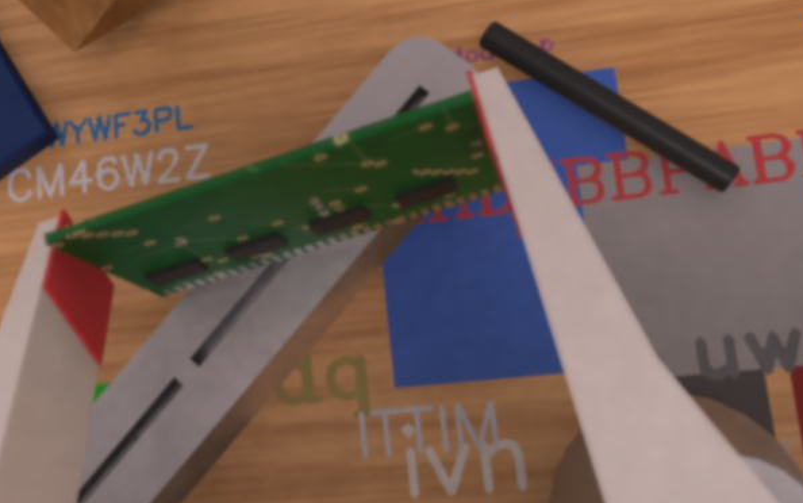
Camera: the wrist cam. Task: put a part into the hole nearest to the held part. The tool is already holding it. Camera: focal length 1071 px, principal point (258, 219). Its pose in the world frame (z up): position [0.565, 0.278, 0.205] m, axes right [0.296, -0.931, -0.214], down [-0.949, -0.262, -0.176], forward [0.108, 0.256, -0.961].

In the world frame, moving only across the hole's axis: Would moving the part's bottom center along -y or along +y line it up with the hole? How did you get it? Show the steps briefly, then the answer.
Move right ≈ -3.7 mm, along [0.30, -0.95, 0.00]
Move toward the bottom of the picture ≈ -3.6 mm, along [-0.95, -0.30, 0.00]
y: -3.7 × -0.95 + -3.6 × -0.3 = 4.6 mm
Final answer: +y

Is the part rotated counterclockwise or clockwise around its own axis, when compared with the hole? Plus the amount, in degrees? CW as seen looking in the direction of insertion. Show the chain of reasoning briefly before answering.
Across its bottom, its midline runs from (167, 291) to (499, 187)
Matched to the hole, that would run from (214, 376) to (440, 106)
So it's rolled about 34° clockwise
Final answer: clockwise, 34°

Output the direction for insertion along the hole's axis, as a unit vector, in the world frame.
[0.00, 0.00, -1.00]

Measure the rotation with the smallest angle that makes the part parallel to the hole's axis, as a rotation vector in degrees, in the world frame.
[7, -2, 0]

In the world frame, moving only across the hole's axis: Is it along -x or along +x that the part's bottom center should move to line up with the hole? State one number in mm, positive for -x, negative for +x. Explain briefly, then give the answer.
Move right ≈ -3.7 mm, along [0.30, -0.95, 0.00]
Move toward the bottom of the picture ≈ -3.6 mm, along [-0.95, -0.30, 0.00]
x: -3.7 × 0.3 + -3.6 × -0.95 = 2.3 mm
Final answer: -2.3

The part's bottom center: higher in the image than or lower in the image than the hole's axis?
lower

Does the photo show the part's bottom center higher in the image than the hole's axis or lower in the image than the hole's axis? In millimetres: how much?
lower, 3.6 mm

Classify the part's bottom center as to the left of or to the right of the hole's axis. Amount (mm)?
right, 3.7 mm

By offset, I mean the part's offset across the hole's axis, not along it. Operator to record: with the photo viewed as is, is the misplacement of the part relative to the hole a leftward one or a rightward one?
Rightward

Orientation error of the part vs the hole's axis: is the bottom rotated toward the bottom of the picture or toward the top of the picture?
down

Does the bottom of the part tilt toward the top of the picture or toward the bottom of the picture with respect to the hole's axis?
down

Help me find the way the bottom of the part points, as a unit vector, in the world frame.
[-0.04, -0.12, -0.99]

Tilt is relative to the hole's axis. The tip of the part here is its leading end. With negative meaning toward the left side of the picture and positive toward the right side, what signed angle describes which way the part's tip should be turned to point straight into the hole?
-6°
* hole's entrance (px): (309, 225)
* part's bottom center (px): (326, 241)
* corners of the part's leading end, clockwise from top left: (166, 287), (497, 183), (500, 192), (168, 296)
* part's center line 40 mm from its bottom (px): (251, 174)
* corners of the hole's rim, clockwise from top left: (418, 86), (428, 94), (200, 365), (191, 356)
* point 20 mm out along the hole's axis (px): (287, 204)
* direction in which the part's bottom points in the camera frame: [0.31, 0.25, 0.92]

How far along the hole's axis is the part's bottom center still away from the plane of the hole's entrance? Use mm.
Hard to tell when looking along the axis: probably 0 to 18 mm. A side view would settle it.
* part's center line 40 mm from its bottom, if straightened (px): (280, 194)
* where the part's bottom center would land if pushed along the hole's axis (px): (330, 245)
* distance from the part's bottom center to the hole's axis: 5.1 mm
